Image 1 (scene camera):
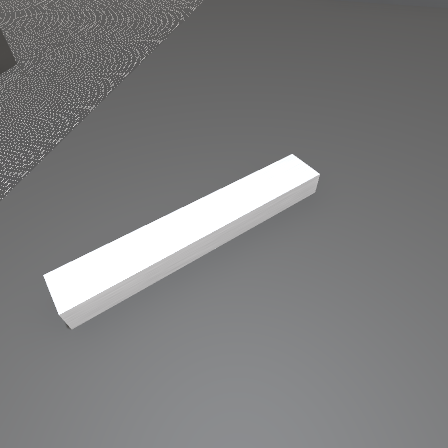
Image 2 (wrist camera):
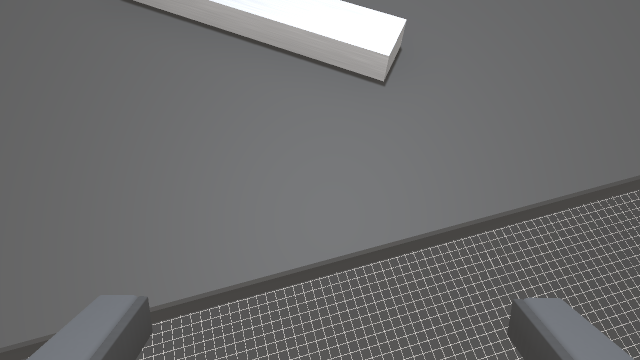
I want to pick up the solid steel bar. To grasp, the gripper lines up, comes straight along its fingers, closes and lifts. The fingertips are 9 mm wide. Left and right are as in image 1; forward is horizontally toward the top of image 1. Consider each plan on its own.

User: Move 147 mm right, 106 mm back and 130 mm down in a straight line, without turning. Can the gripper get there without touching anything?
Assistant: Yes

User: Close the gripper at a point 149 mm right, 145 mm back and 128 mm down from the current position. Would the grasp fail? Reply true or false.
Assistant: true

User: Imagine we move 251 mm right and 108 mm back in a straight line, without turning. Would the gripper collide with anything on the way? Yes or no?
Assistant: No
